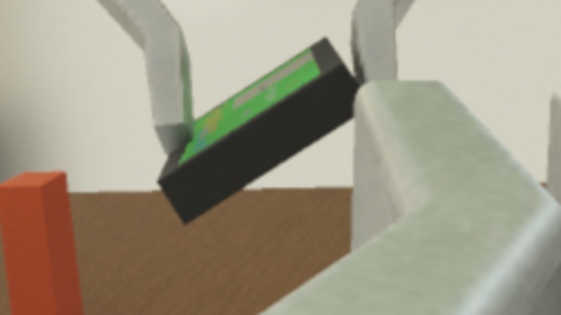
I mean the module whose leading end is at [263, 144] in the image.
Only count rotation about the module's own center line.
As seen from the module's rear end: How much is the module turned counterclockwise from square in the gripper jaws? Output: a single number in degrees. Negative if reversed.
-28
